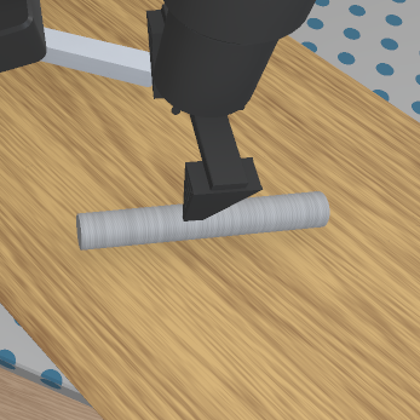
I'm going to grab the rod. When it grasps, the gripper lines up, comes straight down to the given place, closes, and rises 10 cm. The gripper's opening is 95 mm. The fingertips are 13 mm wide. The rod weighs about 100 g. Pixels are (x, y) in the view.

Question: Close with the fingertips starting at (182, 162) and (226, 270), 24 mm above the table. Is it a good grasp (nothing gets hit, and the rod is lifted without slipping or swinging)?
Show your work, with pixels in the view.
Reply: Way in: clear.
The fingers overlap it by 4 mm from their tips.
They meet a corner or a slope.
That's too steep for friction to hold.
Answer: No
